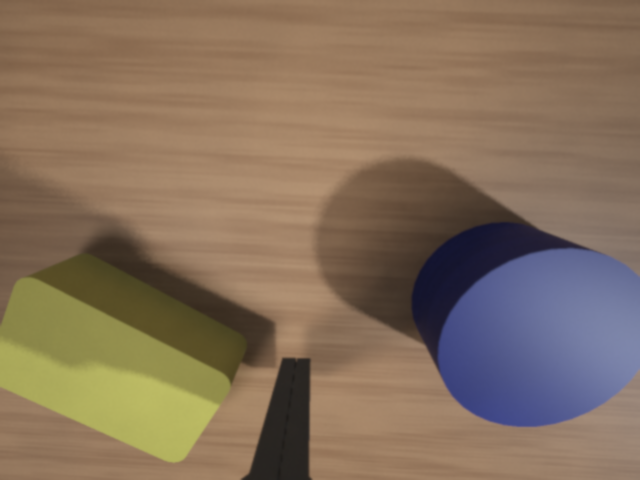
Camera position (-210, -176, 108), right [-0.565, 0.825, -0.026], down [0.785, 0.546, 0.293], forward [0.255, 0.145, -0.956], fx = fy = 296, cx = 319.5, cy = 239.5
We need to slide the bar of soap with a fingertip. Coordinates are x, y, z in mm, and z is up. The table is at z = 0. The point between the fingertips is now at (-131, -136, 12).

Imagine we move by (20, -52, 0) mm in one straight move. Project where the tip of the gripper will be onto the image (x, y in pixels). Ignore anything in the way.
(156, 352)

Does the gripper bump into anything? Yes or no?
Yes
